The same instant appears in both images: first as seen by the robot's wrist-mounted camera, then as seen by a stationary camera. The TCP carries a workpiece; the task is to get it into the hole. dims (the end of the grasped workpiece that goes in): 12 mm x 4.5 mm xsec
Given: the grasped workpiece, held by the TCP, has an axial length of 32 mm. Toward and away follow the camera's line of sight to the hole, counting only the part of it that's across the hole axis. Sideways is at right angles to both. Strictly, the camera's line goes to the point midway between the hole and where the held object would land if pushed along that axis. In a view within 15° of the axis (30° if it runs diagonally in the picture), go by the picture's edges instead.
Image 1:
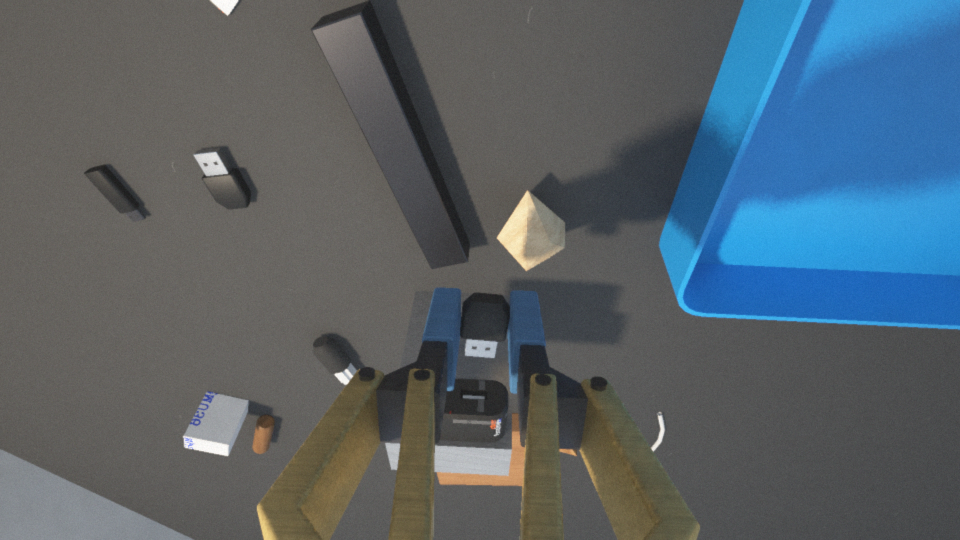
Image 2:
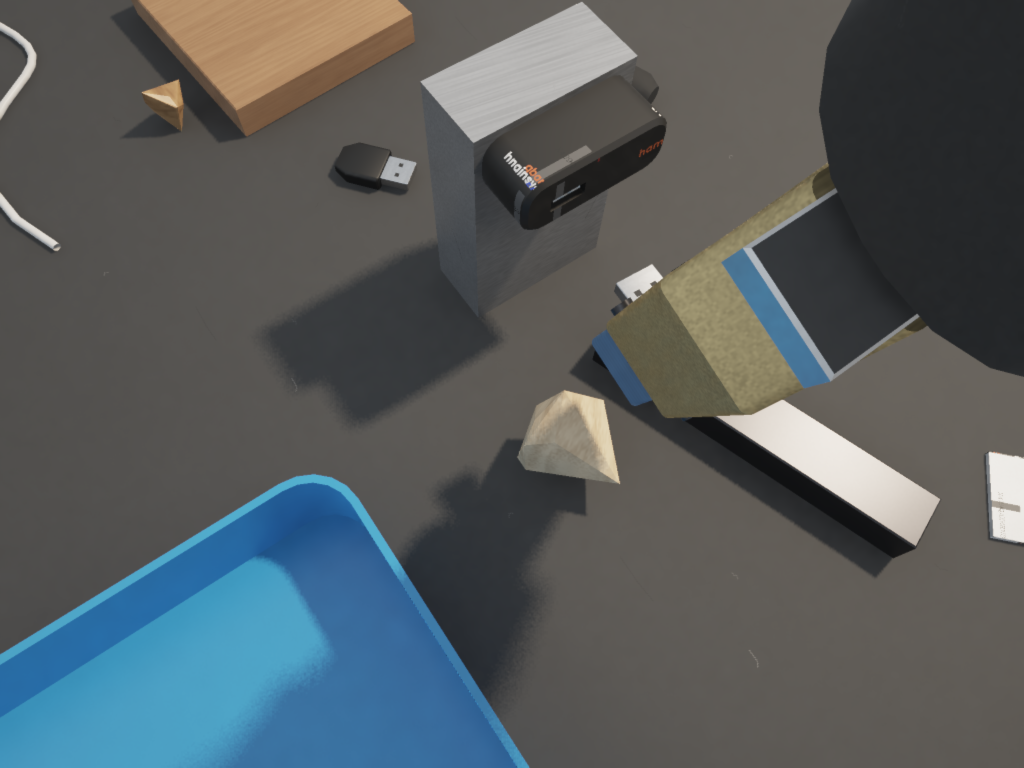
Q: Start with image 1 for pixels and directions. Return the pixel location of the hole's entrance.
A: (473, 394)

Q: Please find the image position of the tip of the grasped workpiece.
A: (479, 352)

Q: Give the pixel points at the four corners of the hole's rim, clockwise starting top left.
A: (460, 389), (487, 390), (487, 399), (459, 398)

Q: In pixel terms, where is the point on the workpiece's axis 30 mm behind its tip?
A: (487, 301)

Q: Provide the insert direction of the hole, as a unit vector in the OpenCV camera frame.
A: [-0.02, 0.73, 0.68]

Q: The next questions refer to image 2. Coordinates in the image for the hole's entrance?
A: (568, 197)

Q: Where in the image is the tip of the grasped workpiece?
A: (632, 277)

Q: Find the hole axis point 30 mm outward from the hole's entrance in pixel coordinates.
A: (633, 270)

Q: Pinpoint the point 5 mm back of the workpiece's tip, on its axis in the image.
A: (643, 291)

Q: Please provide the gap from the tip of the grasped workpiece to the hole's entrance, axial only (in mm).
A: 32 mm

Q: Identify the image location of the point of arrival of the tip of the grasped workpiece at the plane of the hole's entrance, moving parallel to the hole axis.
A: (562, 198)

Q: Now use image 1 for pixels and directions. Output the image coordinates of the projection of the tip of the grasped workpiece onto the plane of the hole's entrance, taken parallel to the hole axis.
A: (478, 396)

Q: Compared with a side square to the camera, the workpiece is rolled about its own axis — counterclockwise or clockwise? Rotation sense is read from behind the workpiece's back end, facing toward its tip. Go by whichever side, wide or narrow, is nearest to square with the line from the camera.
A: counterclockwise

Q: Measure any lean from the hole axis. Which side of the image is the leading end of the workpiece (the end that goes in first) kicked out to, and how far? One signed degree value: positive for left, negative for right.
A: 4.2°

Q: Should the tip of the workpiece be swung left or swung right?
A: It should be swung right.

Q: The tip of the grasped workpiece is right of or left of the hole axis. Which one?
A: right

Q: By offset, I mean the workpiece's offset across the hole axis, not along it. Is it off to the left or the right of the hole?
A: right

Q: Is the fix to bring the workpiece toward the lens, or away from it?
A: Away from the lens, 1 mm.

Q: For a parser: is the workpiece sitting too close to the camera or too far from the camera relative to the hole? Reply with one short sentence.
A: It is too close to the camera.

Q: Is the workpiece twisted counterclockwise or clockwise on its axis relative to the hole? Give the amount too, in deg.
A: counterclockwise, 0.6°

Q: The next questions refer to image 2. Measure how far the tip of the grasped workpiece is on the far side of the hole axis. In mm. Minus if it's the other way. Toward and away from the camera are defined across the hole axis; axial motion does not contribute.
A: -2
